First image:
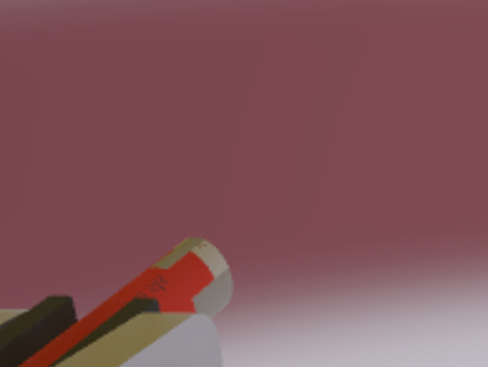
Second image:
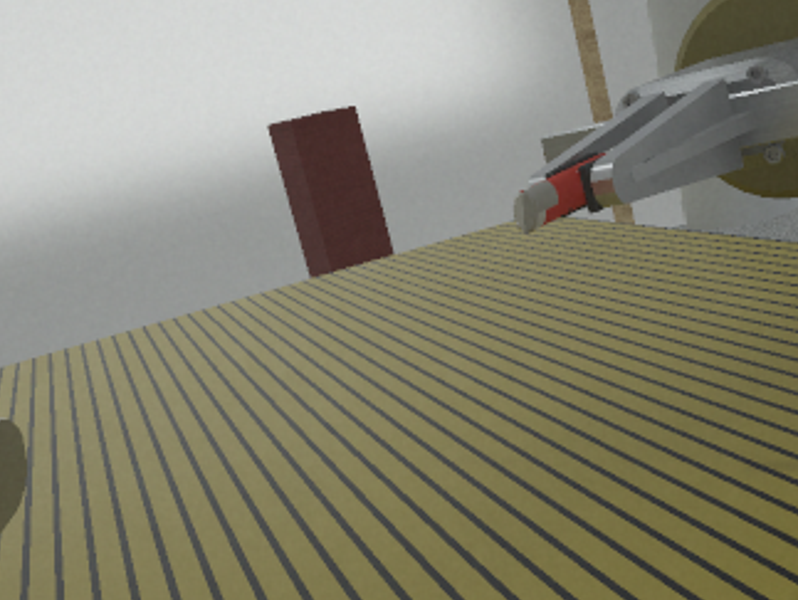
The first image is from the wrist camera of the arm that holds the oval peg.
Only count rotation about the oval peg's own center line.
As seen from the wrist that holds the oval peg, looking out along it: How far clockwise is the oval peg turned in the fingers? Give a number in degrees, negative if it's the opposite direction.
-13
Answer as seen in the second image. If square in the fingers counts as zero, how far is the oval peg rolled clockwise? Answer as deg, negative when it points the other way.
13
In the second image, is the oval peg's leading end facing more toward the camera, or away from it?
Toward
